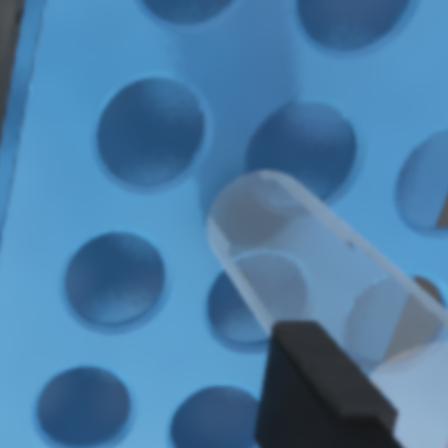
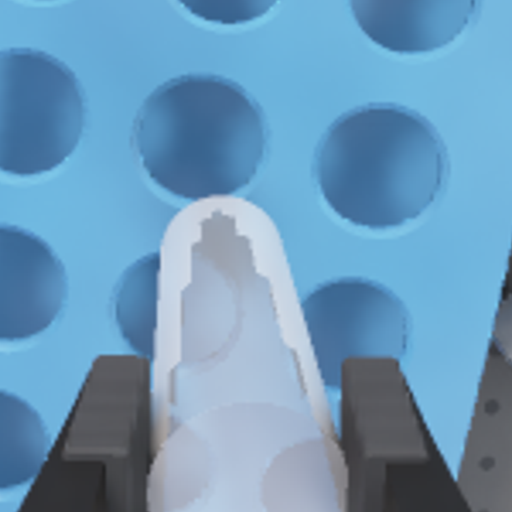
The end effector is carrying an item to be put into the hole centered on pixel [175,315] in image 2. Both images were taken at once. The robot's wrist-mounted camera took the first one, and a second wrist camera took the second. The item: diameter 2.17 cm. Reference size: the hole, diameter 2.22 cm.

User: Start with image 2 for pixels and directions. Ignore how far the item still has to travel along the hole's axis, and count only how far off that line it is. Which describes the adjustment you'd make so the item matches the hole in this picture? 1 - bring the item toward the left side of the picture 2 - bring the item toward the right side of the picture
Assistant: 1
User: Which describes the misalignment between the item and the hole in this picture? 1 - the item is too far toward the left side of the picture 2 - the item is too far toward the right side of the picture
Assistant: 2
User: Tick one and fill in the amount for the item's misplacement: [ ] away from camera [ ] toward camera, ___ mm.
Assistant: Toward camera, 13.5 mm
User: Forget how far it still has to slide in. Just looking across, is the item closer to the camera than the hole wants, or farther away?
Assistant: closer
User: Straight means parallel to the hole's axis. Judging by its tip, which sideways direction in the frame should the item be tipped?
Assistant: Right
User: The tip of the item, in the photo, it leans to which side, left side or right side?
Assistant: left
